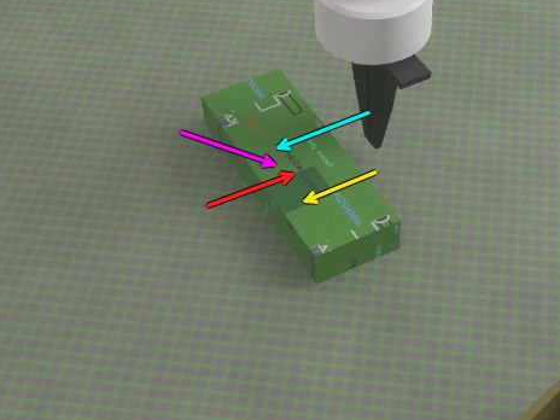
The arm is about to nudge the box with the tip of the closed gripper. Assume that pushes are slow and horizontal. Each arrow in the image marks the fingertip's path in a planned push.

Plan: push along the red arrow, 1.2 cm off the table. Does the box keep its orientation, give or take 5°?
Yes.
